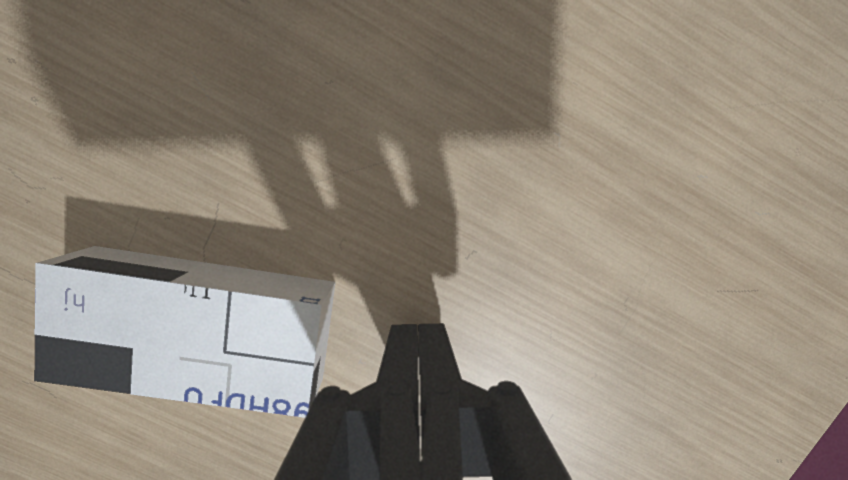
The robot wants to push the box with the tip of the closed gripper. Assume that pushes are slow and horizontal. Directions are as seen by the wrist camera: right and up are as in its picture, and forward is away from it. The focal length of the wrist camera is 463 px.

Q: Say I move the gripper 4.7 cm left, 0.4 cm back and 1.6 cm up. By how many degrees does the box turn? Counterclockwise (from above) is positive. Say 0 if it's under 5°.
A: 13
